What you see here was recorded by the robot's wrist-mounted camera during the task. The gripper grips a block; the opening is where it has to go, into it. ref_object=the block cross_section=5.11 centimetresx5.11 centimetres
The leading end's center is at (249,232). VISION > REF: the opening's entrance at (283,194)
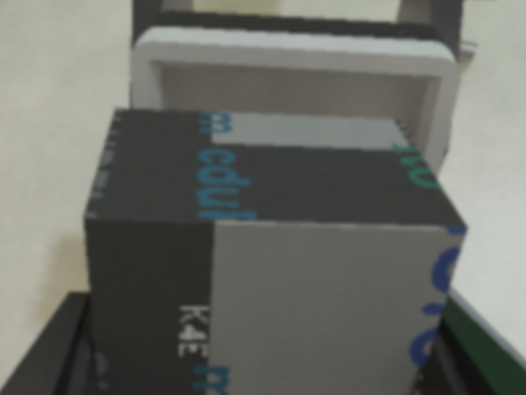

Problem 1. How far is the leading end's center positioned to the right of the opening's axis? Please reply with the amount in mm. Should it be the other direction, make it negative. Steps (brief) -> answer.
Leading end at (249,232), opening at (283,194)
Gap along the axis ≈ 16.4 mm
Pushed straight in, it lands at (254,191)
Its miss has a component of 29.3 px left
Scale that way ≈ 4.5 px/mm
Offset = 29.3 / 4.5 = 6.5 mm
So: -6.5

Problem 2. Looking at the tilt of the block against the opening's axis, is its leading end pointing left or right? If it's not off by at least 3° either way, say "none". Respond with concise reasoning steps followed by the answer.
Leading end at (249,232)
30 mm back along its center line: (260,334)
If it were straight, that would be at (236,336)
The difference has a component of 24.5 px right
At about 6.16 px/mm, that's 24.5 / 6.16 = 4.0 mm
Its tail end leans asin(4.0 / 30) = 8° that way, so its leading end points left
So: left

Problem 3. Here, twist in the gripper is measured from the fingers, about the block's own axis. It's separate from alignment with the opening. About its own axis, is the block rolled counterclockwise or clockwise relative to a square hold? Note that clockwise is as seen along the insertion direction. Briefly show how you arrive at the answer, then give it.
Across its leading end, its midline runs from (120,229) to (373,236)
Square in the fingers, that would run from (121,233) to (374,232)
So it's rolled about 2° clockwise
So: clockwise

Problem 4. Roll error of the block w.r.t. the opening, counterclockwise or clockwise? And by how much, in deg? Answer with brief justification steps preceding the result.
Across its leading end, its midline runs from (120,229) to (373,236)
Matched to the opening, that would run from (121,233) to (374,231)
So it's rolled about 2° clockwise
So: clockwise, 2°

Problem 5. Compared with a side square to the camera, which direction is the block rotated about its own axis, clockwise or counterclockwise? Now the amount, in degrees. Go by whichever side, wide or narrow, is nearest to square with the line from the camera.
clockwise, 10°

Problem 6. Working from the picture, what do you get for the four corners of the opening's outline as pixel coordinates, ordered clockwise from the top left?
(157,70), (429,85), (386,296), (168,280)

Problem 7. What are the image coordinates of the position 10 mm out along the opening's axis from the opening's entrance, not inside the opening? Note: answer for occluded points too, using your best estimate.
(282,219)

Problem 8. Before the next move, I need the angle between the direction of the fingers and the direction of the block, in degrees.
0°

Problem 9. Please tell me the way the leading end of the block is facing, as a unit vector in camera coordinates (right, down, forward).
[-0.06, -0.56, 0.83]

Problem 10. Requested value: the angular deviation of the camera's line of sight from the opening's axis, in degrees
31°
